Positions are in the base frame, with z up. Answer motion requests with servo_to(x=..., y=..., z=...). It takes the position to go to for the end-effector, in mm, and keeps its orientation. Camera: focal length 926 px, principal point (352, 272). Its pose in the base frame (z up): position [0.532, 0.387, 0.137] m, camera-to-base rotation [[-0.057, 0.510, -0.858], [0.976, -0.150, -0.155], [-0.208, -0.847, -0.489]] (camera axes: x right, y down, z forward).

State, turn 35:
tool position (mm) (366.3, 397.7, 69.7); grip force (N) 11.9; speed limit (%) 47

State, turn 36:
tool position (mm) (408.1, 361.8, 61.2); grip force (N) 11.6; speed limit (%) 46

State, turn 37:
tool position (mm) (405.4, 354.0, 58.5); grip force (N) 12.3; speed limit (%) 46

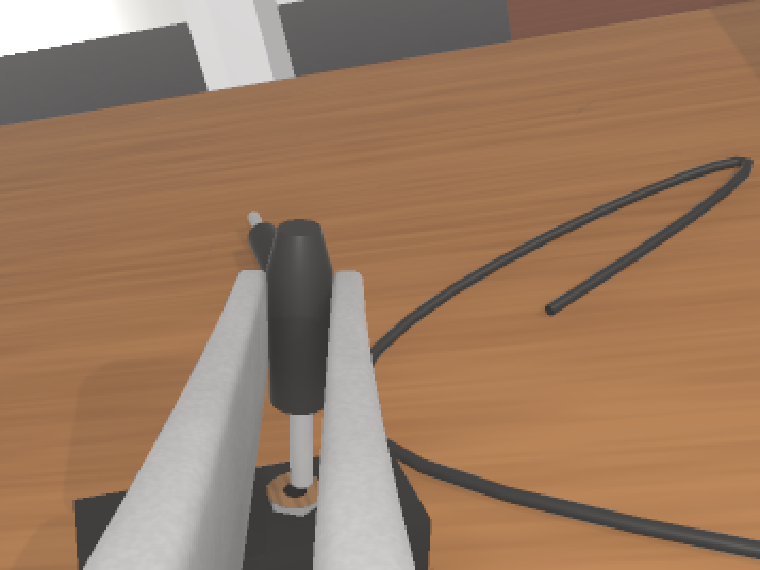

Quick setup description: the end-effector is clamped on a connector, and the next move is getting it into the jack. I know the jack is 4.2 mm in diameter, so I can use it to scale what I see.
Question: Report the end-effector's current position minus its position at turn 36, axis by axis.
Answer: (-2.7, -7.8, -2.7)
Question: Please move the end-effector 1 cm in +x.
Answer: servo_to(x=415.4, y=354.0, z=58.5)
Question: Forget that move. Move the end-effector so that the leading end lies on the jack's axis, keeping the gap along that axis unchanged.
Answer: servo_to(x=404.9, y=352.8, z=58.7)
